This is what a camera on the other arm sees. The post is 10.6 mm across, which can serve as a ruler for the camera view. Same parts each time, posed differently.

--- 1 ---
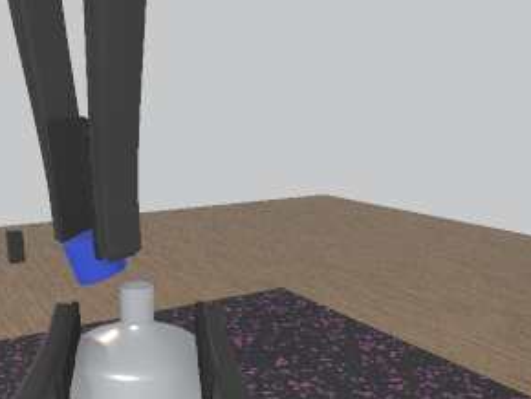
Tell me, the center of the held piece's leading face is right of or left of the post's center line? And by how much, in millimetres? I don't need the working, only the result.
11 mm left
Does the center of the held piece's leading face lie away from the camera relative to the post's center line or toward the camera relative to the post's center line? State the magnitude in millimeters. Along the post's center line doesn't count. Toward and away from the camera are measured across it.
4 mm away
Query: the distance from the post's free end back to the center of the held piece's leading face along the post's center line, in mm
3

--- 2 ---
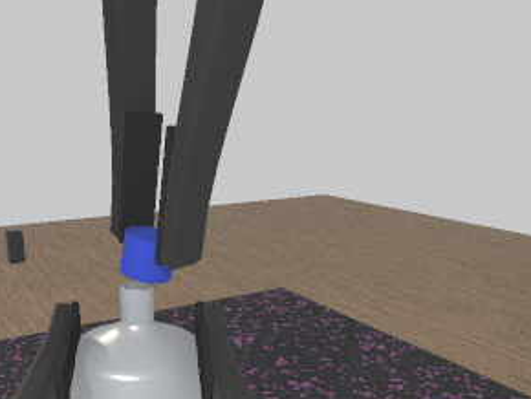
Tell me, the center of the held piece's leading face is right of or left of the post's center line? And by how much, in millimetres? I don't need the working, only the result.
3 mm right
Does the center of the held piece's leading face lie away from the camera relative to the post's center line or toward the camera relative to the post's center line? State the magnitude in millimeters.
2 mm away
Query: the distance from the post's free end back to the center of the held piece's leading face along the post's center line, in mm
3

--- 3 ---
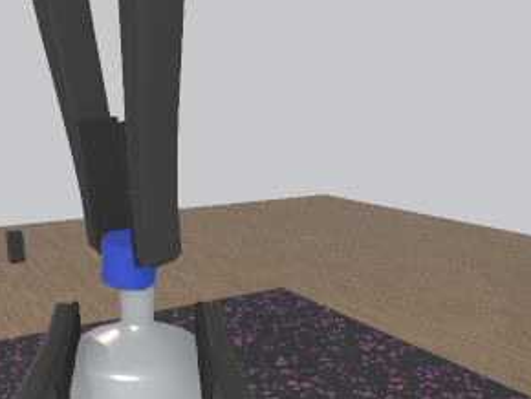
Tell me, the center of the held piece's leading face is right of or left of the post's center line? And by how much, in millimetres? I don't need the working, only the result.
3 mm left
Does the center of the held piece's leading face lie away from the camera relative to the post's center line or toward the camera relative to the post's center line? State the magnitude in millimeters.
3 mm toward
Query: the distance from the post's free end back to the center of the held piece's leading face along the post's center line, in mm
3
